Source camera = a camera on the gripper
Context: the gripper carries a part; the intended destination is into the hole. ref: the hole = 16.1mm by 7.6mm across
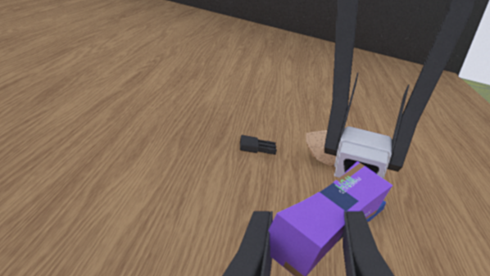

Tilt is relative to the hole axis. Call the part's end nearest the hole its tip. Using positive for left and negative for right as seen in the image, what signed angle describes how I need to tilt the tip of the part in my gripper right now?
20°
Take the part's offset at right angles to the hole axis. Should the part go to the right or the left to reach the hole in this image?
The left
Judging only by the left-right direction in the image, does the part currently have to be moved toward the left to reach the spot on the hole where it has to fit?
Yes
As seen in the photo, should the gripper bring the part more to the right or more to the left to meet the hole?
It should bring it more to the left.
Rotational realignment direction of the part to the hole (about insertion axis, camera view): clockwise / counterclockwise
counterclockwise
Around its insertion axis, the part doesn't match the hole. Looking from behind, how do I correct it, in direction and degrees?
Counter-clockwise by 13°
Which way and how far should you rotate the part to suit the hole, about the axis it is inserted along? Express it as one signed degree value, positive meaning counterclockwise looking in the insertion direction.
+13°
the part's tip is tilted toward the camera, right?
no
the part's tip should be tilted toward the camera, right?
yes
